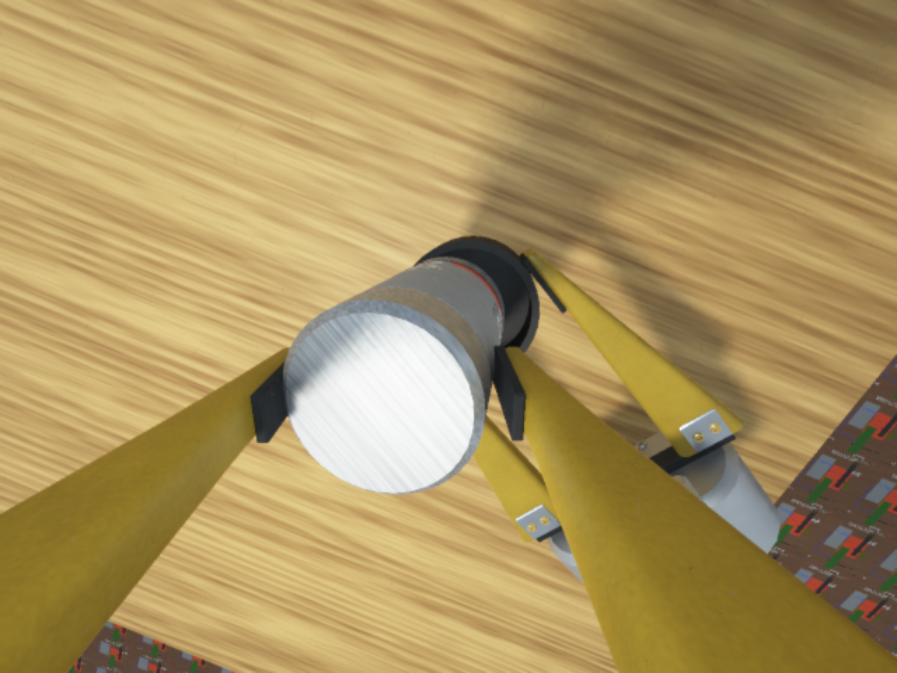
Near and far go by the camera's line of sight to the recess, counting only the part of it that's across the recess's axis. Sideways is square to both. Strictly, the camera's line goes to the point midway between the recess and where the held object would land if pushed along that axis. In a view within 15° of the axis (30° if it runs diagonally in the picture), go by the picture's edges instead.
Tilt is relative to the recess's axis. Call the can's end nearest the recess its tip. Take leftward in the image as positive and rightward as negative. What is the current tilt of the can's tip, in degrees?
-3°

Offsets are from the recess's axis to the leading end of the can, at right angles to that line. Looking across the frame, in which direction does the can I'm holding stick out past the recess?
To the left.

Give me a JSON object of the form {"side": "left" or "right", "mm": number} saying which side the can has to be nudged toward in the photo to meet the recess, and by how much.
{"side": "right", "mm": 6.9}

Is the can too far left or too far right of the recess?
left
